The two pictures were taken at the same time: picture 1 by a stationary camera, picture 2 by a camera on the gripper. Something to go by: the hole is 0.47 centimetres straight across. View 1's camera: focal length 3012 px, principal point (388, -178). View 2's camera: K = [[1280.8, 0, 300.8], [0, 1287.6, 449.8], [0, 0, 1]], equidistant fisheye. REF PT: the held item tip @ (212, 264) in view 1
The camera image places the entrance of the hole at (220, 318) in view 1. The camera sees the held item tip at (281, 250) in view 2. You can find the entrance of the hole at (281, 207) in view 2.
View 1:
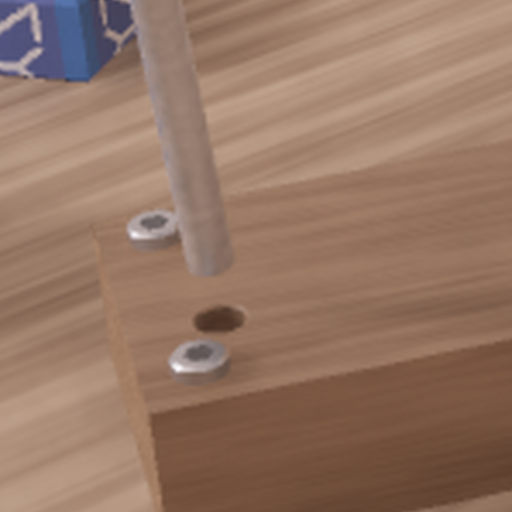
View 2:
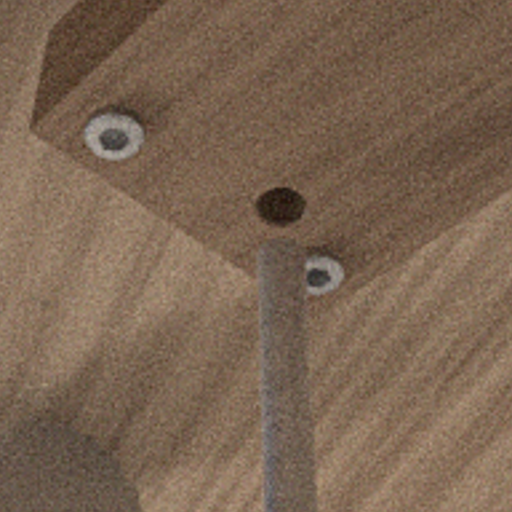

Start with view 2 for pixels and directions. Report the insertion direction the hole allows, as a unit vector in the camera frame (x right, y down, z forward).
[-0.02, -0.81, 0.59]

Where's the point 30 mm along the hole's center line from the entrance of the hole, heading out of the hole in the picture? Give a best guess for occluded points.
(286, 473)

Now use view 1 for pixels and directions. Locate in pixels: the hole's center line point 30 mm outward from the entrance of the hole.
(179, 19)

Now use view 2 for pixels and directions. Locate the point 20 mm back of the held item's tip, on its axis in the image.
(288, 444)

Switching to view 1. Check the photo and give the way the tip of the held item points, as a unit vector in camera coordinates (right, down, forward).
[0.15, 0.88, 0.45]

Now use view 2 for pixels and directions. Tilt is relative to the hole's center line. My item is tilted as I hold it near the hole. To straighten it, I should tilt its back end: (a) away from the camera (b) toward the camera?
b

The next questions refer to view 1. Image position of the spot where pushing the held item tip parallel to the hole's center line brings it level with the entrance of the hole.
(219, 318)

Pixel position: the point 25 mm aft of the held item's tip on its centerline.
(161, 29)

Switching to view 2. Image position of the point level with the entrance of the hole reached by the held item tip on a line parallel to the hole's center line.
(280, 208)
